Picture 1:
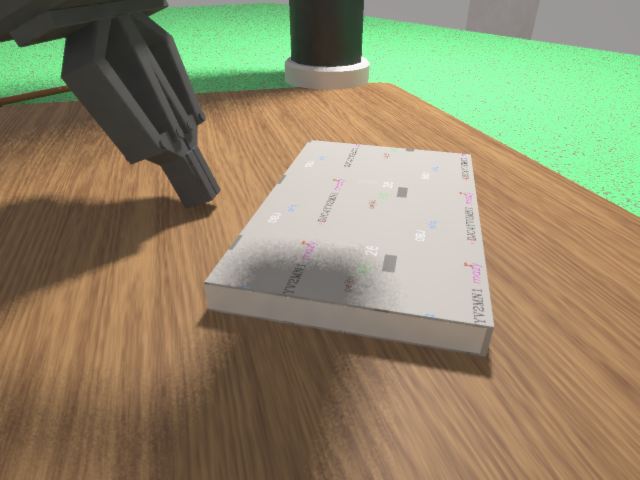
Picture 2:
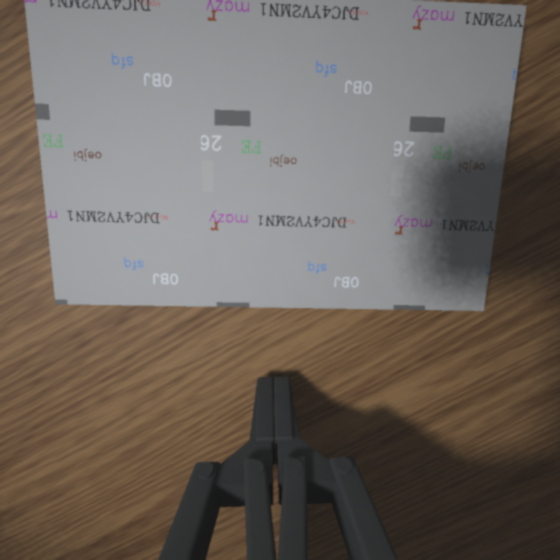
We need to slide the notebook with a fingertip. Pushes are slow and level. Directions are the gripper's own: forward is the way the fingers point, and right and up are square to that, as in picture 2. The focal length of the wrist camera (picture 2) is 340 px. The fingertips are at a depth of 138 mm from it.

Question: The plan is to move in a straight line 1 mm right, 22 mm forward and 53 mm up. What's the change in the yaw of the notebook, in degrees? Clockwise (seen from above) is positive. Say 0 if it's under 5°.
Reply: 0

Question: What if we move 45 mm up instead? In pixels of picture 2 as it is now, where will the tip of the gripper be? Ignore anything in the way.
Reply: (272, 300)

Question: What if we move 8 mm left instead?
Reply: (254, 391)
